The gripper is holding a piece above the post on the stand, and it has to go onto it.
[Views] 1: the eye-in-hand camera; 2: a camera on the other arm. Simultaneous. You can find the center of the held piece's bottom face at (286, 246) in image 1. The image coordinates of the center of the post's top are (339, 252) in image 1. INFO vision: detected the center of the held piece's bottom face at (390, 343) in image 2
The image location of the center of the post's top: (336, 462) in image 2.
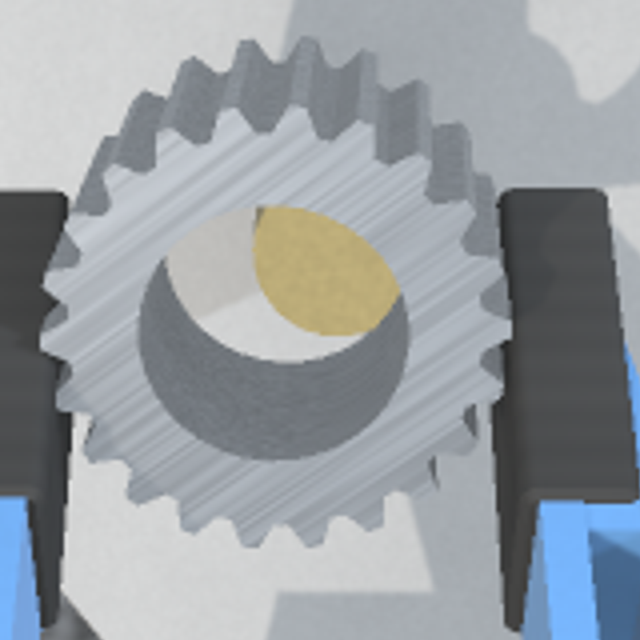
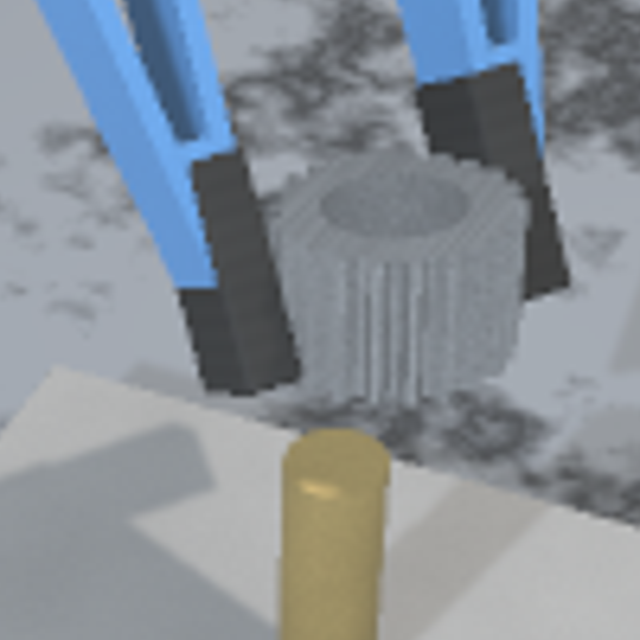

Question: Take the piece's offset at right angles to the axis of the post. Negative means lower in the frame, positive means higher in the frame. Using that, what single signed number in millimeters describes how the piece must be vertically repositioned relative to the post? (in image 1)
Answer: -3.5 mm
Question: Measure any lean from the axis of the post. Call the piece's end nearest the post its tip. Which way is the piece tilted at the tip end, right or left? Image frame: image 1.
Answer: Right
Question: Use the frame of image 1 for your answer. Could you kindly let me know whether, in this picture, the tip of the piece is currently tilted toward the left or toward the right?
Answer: The tip is tilted toward the right.
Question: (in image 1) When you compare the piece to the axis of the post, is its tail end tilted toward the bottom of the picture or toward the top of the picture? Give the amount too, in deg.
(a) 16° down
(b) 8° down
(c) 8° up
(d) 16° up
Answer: b
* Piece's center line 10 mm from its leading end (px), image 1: (278, 300)
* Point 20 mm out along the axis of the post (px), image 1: (345, 311)
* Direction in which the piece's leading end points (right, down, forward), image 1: [0.12, -0.41, 0.90]
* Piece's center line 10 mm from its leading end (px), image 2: (393, 258)
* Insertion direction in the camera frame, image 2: [0.07, 0.70, 0.71]
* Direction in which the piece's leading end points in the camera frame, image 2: [0.08, 0.79, 0.60]
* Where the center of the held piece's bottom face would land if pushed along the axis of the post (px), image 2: (381, 470)
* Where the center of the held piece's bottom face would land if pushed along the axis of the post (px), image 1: (286, 201)
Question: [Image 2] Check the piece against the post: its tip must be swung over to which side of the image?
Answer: Left
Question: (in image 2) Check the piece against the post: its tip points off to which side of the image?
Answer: Right
